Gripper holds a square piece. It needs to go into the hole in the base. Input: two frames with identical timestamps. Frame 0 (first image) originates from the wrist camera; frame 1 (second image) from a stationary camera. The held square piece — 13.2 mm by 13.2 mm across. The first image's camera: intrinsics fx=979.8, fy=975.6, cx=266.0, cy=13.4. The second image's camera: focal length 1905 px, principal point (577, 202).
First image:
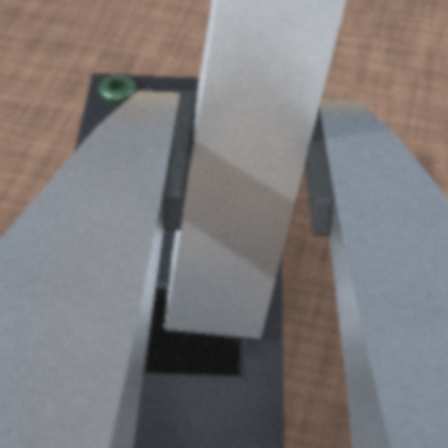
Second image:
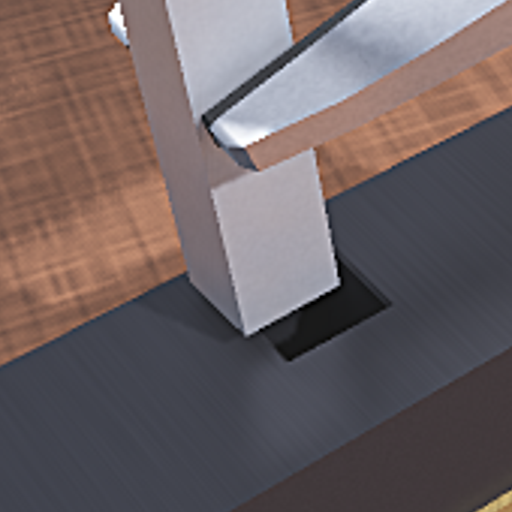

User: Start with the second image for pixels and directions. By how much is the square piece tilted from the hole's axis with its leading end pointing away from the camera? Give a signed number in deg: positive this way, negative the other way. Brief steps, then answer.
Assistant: If it were straight, the square piece would be seen about 45° from end-on
It's seen about 50° from end-on
Its upper end leans 50 - 45 = 5° farther from the camera, so its leading end points closer to the camera
=> -5

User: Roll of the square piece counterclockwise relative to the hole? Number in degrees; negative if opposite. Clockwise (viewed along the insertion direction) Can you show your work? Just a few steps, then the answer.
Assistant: Across its leading end, its midline runs from (218, 310) to (310, 260)
Matched to the hole, that would run from (218, 310) to (310, 260)
So it's rolled about 0°
=> 0

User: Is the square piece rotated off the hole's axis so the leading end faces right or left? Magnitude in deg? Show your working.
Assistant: Leading end at (264, 285)
30 mm back along its center line: (219, 85)
If it were straight, that would be at (237, 96)
The difference has a component of 16.1 px left
At about 9.14 px/mm, that's 16.1 / 9.14 = 1.8 mm
Its upper end leans asin(1.8 / 30) = 3° that way, so its leading end points right
=> Right, 3°
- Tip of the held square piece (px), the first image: (214, 296)
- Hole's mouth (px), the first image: (192, 327)
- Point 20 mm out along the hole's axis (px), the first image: (194, 232)
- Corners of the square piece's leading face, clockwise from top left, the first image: (172, 255), (260, 265), (259, 340), (164, 330)
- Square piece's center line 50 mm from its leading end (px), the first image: (270, 17)
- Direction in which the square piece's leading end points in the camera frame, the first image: [-0.16, 0.80, 0.57]
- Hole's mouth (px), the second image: (305, 297)
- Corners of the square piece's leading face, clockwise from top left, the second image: (190, 283), (282, 235), (340, 287), (246, 338)
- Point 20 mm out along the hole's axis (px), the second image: (290, 176)
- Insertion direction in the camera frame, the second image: [-0.01, 0.72, 0.69]
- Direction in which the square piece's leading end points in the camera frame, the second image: [0.06, 0.77, 0.64]
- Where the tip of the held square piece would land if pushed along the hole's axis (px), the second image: (266, 297)
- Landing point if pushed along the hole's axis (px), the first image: (214, 305)
